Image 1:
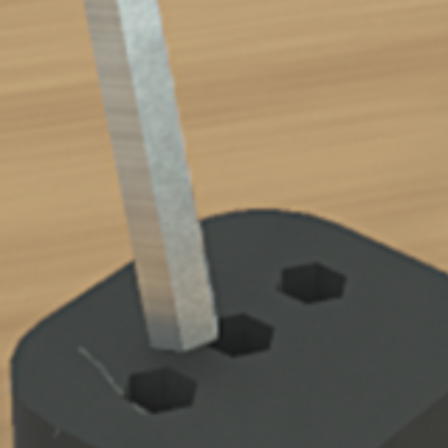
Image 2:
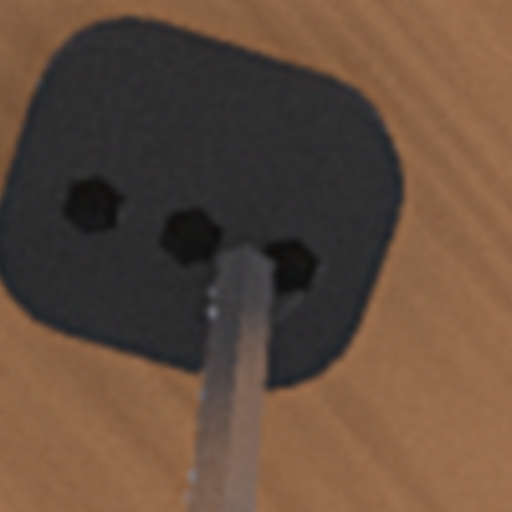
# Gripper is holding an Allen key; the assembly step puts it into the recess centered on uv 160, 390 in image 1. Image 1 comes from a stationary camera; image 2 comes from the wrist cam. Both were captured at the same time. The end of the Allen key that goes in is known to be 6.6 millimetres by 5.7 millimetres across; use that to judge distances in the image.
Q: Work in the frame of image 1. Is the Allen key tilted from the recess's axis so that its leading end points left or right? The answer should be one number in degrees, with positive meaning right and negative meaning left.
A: 10.0

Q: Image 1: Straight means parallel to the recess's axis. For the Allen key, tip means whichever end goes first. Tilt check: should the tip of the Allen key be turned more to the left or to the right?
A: left

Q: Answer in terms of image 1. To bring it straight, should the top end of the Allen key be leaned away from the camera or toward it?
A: Lean it 8.2 degrees toward the camera.

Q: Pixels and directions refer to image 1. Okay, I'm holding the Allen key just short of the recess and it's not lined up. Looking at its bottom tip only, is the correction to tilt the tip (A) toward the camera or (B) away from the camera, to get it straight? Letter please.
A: B

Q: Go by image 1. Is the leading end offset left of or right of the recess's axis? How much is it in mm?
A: right, 2 mm

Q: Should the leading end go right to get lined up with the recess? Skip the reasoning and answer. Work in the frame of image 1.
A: no

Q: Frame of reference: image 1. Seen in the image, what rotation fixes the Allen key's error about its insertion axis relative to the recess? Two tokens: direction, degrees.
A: clockwise 9.6

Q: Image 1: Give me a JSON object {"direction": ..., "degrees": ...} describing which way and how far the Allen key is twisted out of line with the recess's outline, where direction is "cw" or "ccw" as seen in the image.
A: {"direction": "ccw", "degrees": 9.6}

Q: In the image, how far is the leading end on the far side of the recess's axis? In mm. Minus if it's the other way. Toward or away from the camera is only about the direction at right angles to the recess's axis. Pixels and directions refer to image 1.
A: 4

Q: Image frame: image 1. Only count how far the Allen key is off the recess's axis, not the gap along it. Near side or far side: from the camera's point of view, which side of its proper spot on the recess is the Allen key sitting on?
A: Far side
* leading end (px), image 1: (185, 337)
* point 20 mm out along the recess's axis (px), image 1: (160, 191)
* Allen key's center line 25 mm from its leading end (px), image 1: (134, 67)
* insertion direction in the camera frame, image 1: [-0.06, 0.75, 0.65]
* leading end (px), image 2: (243, 270)
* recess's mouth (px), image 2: (287, 266)
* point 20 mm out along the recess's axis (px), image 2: (296, 330)
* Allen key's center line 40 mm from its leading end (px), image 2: (220, 504)
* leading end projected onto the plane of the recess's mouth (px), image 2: (243, 262)
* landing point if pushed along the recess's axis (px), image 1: (185, 362)
